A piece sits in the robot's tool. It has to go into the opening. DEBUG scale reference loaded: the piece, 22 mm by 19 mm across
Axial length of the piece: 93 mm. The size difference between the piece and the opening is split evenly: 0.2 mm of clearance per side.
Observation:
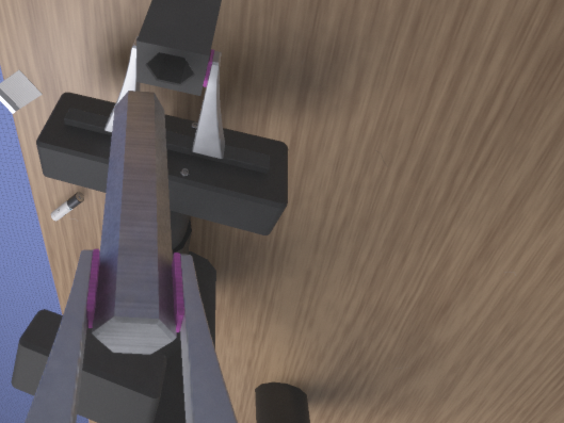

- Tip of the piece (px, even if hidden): (139, 107)
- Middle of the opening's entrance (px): (170, 69)
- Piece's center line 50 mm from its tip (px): (137, 200)
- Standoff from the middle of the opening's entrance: 22 mm
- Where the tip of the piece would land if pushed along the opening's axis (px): (151, 70)
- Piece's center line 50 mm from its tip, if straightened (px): (104, 215)

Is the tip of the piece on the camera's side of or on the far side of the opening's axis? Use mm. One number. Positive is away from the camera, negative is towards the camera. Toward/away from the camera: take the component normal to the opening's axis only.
4

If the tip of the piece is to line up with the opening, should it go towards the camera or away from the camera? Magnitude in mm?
Towards, 4 mm

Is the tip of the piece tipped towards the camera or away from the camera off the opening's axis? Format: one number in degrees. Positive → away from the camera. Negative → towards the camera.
18

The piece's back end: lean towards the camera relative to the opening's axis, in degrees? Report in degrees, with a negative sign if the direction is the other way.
18

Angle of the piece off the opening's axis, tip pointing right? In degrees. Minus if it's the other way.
-11

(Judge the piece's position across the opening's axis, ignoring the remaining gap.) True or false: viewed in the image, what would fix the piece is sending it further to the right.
True

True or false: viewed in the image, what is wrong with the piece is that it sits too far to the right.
False
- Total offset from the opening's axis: 9 mm
